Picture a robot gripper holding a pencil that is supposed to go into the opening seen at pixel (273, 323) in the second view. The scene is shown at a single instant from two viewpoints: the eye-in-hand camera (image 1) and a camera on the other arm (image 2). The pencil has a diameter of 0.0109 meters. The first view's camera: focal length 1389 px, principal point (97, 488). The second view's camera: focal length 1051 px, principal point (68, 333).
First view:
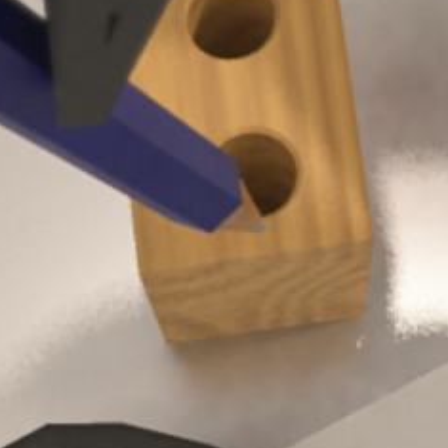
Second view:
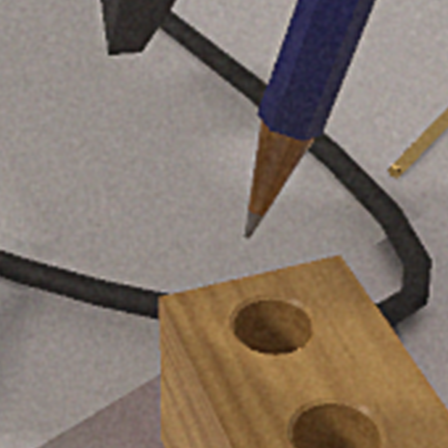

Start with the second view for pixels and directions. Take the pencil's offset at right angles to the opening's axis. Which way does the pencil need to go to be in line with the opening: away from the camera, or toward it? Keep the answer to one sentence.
It needs to go toward the camera.
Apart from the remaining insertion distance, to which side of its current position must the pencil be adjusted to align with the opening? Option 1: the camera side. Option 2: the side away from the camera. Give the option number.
1
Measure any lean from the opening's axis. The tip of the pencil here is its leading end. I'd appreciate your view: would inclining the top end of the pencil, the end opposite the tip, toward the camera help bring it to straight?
Yes
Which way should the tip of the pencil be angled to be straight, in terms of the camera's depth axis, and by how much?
Away from the camera, 11°
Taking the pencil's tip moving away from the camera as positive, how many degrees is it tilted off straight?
-11°
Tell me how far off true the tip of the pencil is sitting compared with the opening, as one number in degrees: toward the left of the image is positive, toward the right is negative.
15°
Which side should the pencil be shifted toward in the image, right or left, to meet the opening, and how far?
Right, 5.5 mm
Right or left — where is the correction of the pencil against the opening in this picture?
Right
